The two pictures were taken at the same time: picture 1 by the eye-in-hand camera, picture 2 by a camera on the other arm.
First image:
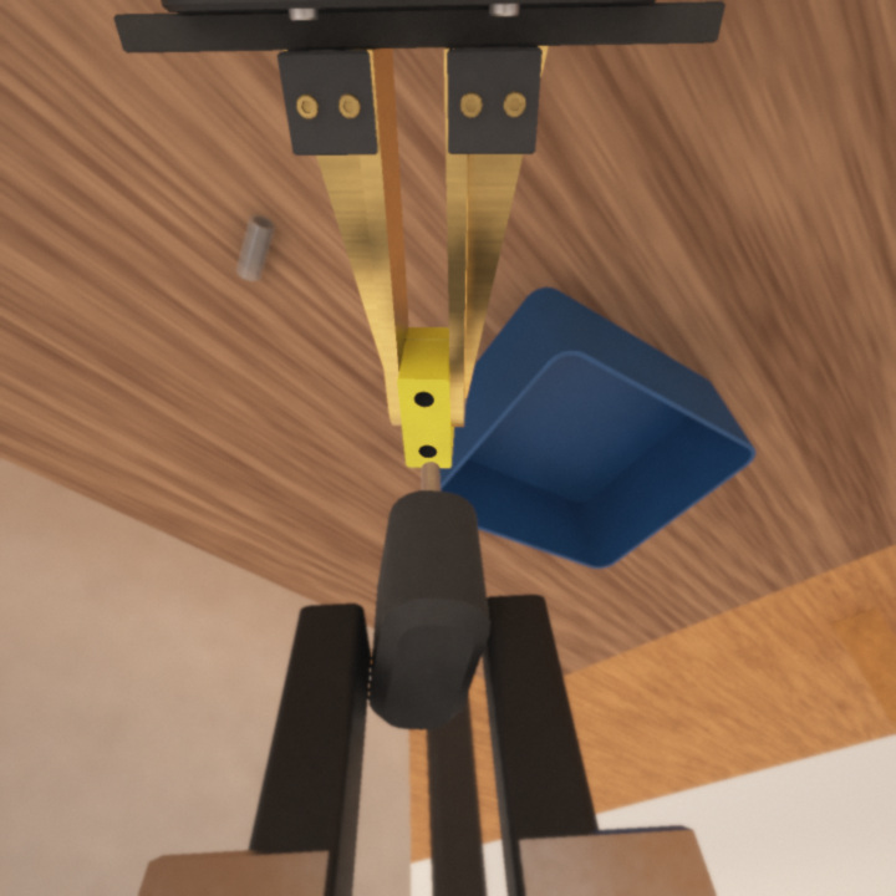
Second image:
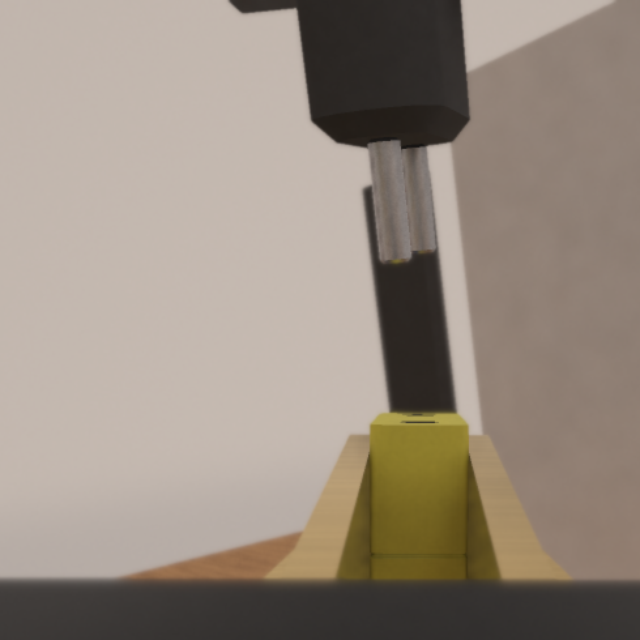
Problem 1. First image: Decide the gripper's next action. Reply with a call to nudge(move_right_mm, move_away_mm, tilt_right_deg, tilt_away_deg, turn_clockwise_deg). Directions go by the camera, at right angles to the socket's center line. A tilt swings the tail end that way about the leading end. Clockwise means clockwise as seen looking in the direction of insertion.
nudge(-1.7, -1.8, -4, 11, -12)
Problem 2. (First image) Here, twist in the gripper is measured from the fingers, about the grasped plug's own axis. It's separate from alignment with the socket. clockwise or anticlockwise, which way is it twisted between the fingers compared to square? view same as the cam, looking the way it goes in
clockwise
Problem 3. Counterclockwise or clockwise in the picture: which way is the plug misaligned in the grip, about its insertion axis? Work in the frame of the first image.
clockwise
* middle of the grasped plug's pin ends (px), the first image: x=424, y=499
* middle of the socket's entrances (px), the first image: x=426, y=426
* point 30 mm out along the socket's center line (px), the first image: x=415, y=515
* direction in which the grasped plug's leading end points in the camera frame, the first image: [-0.04, -0.57, 0.82]
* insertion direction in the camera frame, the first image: [0.06, -0.71, 0.71]
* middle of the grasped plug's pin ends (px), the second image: x=410, y=257
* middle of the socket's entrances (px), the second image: x=419, y=418
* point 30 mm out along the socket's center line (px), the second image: x=420, y=209
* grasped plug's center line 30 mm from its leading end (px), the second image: x=388, y=33
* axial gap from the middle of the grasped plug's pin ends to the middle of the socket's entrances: 23.6 mm
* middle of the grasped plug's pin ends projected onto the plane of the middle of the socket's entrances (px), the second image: x=409, y=417
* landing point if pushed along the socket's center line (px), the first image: x=431, y=432
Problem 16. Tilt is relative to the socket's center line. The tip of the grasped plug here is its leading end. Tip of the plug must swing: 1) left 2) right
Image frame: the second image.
1
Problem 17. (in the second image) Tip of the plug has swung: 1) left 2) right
2
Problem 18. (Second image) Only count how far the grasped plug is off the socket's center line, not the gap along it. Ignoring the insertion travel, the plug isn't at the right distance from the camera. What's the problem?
It's too far from the camera.
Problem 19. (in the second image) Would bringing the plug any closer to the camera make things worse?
No
